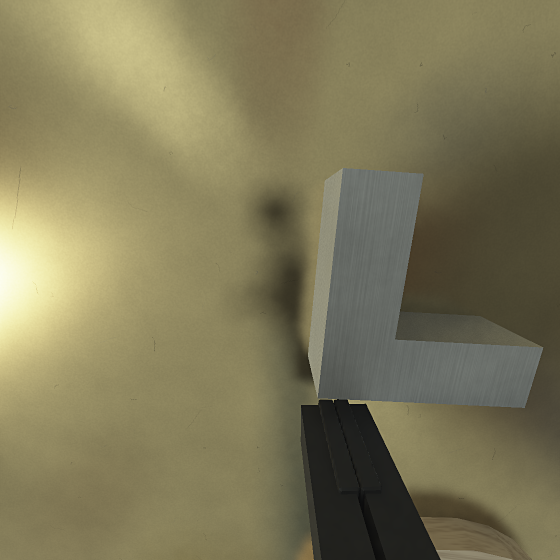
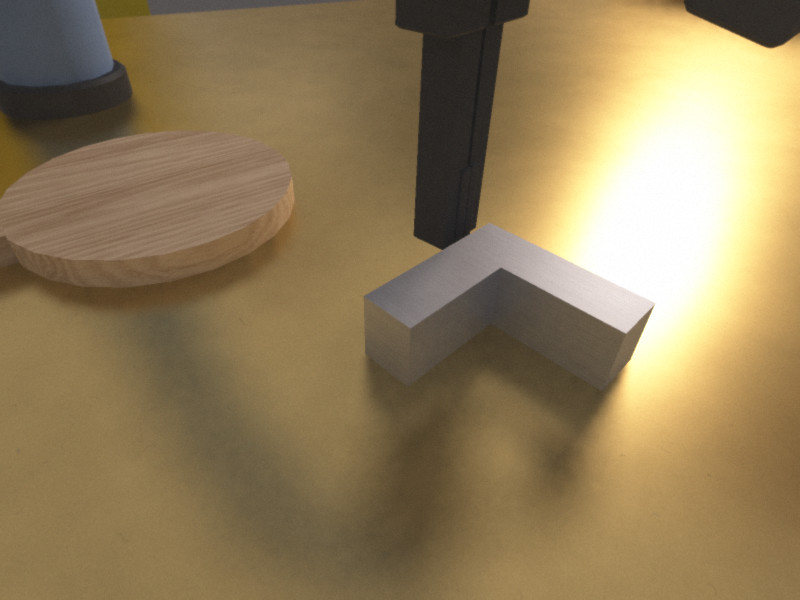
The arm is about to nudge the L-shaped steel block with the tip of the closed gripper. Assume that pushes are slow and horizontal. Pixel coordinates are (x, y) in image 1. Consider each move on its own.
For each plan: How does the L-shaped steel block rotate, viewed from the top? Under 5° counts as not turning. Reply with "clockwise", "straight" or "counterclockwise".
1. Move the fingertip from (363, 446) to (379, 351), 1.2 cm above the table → straight
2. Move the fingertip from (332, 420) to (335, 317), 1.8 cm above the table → clockwise
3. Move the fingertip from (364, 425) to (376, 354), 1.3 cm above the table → straight
